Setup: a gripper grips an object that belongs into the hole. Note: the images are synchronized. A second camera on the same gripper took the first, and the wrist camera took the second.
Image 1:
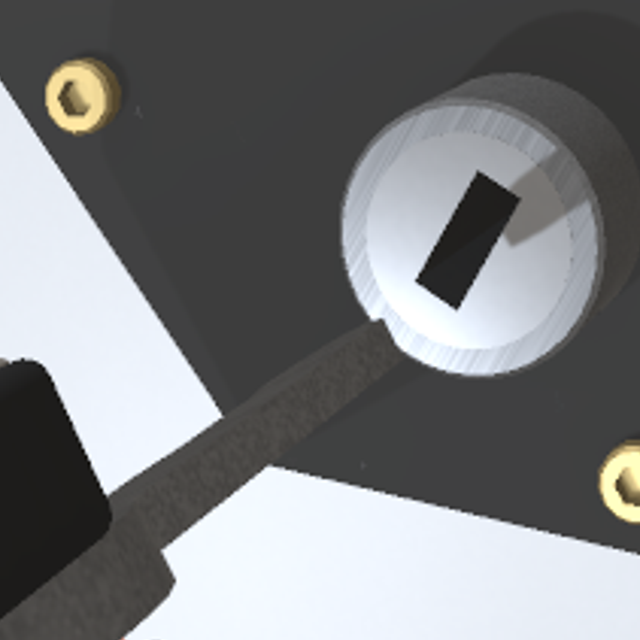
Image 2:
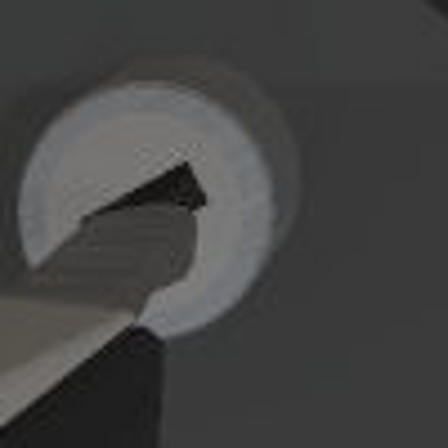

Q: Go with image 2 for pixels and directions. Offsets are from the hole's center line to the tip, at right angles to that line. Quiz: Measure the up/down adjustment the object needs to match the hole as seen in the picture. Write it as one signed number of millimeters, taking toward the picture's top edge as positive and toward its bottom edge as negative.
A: -2 mm

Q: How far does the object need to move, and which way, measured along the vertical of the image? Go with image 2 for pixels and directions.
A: 2 mm toward the bottom

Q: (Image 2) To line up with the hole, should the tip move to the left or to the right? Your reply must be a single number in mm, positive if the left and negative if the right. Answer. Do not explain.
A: +4

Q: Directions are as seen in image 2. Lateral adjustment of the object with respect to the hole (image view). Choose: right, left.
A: Left

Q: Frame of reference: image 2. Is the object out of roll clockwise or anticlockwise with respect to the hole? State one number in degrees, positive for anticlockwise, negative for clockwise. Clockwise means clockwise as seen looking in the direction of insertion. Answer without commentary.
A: -30

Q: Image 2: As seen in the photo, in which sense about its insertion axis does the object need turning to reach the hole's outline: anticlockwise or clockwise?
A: anticlockwise
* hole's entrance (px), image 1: (467, 240)
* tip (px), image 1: (360, 351)
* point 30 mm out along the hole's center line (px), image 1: (247, 396)
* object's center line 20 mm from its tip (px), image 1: (192, 476)
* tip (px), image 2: (165, 225)
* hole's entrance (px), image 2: (144, 211)
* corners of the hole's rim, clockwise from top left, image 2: (78, 219), (187, 159), (210, 202), (101, 262)
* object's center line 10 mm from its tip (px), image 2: (119, 273)
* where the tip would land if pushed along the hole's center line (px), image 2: (206, 181)
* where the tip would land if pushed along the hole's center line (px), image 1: (429, 299)
